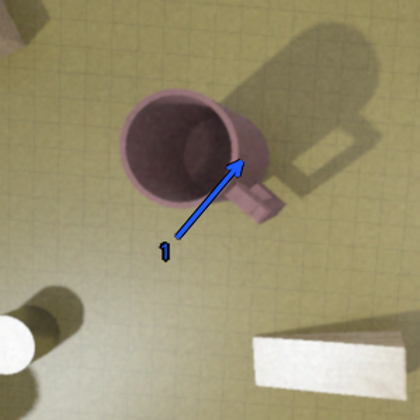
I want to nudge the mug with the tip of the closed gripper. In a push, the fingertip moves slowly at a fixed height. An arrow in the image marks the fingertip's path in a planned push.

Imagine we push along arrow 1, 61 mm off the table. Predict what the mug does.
It slides, and turns counterclockwise by about 35° (seen from above).
